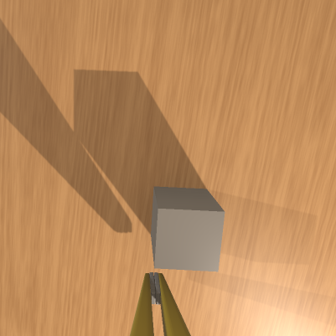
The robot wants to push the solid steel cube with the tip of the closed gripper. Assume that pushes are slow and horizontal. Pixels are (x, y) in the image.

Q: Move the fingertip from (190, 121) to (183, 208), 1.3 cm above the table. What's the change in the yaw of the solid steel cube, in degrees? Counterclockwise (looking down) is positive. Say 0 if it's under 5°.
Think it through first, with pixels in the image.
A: In the image, it goes mostly down.
The center of mass is at (182, 225).
The push's line passes through the center of mass.
Pushing down, through the center of mass, slides it with almost no turn.
Answer: 0
